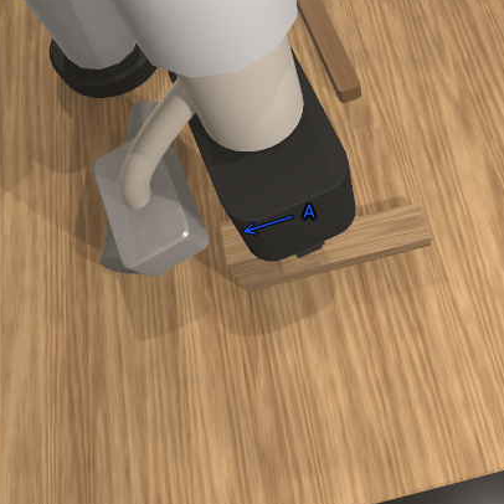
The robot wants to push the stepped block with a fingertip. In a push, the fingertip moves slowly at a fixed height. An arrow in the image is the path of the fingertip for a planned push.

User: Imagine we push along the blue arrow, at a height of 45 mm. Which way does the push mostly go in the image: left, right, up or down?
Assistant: left

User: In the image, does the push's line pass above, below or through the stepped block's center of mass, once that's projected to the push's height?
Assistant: Above it

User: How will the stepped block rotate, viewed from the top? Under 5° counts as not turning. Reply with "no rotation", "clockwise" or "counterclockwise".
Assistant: counterclockwise
